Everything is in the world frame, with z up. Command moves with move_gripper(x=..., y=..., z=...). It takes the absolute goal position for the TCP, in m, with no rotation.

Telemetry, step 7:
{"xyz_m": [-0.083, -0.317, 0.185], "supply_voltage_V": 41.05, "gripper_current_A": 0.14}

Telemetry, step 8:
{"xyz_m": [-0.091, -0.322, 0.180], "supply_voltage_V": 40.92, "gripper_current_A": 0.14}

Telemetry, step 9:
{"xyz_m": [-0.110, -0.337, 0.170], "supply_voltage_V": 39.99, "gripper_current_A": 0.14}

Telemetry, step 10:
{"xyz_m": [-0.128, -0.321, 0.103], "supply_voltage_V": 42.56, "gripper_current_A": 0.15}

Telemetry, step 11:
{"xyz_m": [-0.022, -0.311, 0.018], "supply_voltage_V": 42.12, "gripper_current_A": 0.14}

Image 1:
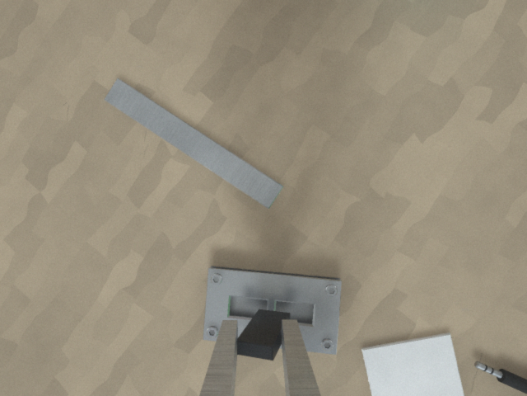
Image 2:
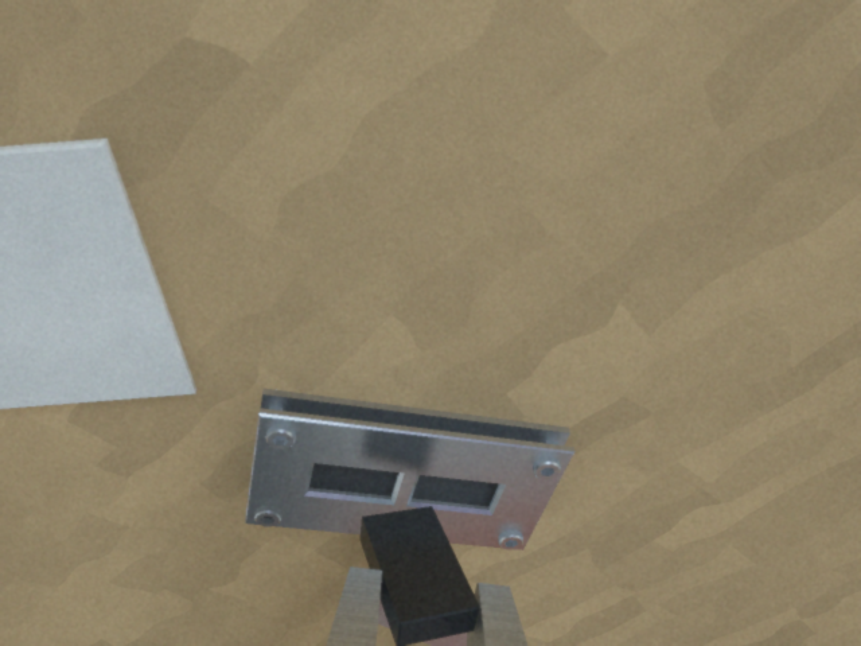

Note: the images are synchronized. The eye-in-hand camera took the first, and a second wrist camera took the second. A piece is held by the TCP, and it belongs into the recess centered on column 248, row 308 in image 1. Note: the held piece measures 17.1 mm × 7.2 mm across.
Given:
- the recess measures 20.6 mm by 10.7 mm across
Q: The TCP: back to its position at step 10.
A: move_gripper(x=-0.128, y=-0.321, z=0.103)

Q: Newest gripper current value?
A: 0.14 A

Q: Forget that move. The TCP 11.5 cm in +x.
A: move_gripper(x=0.093, y=-0.311, z=0.018)
